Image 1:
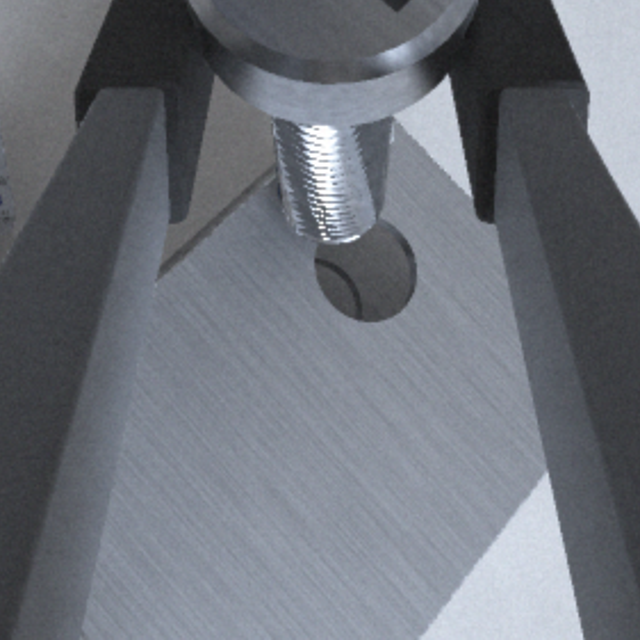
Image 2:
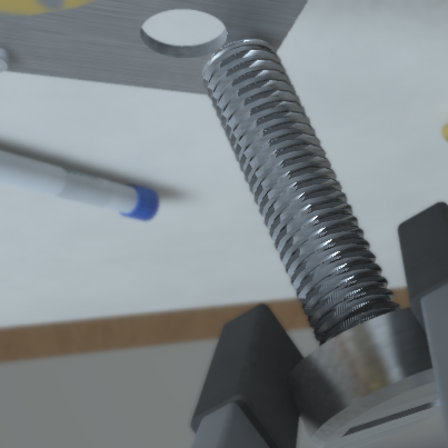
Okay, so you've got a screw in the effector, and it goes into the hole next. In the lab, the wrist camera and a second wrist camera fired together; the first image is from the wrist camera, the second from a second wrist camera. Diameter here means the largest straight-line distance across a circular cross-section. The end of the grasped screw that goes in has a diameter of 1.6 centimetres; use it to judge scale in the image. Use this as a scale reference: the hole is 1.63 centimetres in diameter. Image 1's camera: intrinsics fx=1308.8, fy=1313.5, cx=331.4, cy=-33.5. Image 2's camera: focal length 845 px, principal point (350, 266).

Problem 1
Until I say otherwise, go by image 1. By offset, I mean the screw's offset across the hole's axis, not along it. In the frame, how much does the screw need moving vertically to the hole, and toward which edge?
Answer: 9.2 mm, toward the bottom edge
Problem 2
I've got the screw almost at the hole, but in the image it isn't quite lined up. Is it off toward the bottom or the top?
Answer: top
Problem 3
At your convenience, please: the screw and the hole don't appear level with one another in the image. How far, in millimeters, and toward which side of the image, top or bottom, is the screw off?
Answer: Toward the top, 9.2 mm
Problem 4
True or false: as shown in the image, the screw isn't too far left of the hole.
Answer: False
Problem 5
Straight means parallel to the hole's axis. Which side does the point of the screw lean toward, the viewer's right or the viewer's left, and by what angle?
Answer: The viewer's right, 18°
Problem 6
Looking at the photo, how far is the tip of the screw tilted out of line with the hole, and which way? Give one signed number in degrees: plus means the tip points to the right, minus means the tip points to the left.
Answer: 18°
